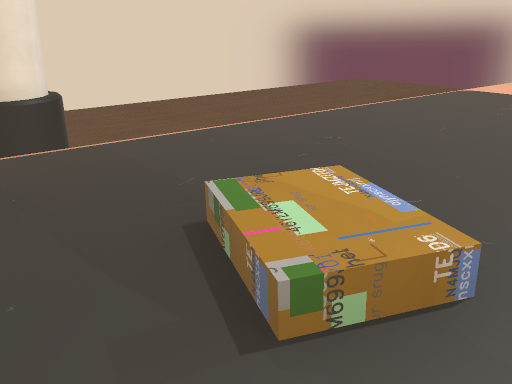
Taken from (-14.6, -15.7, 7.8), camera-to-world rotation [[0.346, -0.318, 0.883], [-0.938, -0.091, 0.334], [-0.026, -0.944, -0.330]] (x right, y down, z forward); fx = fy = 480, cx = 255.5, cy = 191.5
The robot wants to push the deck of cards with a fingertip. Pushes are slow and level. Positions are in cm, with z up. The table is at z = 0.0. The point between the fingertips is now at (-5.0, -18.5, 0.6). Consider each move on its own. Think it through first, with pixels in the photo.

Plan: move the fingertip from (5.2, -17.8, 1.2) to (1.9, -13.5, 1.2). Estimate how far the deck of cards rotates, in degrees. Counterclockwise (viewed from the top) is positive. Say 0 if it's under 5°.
Center of mass: (317, 229)
Path: (482, 194) to (361, 213)
The line of the push goes through the center of mass.
That leaves almost no lever to turn it.
Answer: 0

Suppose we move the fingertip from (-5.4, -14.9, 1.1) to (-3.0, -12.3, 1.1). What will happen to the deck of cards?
Center of mass: (317, 229)
Path: (373, 341) to (290, 273)
Looking along the push, its line passes 2.7 cm left of the center of mass.
Pushing on the left turns it clockwise.
Answer: It slides, and turns clockwise by about 10° (seen from above).

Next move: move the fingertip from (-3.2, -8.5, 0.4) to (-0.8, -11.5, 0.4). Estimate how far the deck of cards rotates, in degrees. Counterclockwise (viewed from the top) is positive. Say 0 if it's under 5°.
Center of mass: (317, 229)
Path: (172, 277) to (286, 258)
Looking along the push, its line passes 0.9 cm right of the center of mass.
Pushing on the right turns it counterclockwise.
Answer: 12

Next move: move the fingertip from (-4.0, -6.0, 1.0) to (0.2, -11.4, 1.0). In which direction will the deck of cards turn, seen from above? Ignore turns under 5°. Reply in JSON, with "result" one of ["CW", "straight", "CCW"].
Center of mass: (317, 229)
Path: (85, 264) to (290, 231)
The line of the push goes through the center of mass.
That leaves almost no lever to turn it.
Answer: {"result": "straight"}
